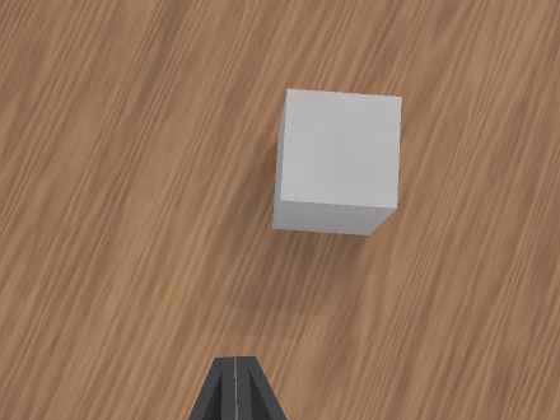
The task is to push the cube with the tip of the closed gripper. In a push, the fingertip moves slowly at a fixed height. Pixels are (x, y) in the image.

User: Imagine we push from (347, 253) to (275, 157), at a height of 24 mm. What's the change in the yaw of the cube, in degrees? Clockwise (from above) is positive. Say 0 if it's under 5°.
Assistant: 41
